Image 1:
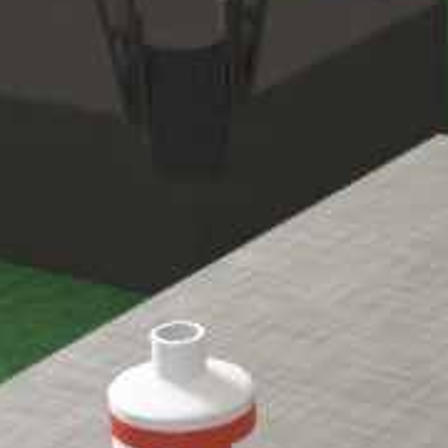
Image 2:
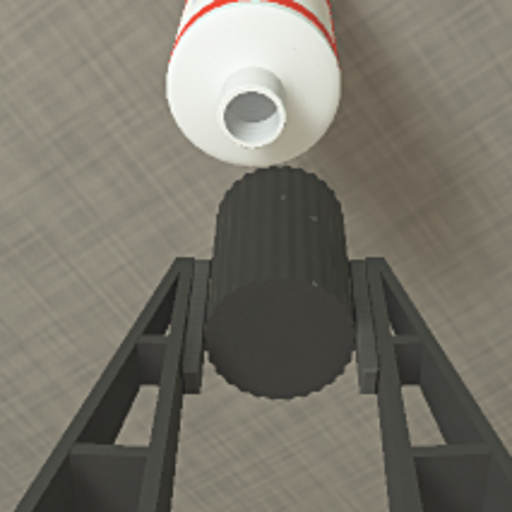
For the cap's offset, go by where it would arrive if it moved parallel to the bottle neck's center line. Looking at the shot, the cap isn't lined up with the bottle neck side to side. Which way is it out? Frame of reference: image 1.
Right
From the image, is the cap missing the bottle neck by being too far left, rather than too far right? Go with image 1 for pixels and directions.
No
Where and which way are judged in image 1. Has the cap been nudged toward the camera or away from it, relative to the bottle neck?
Away from it
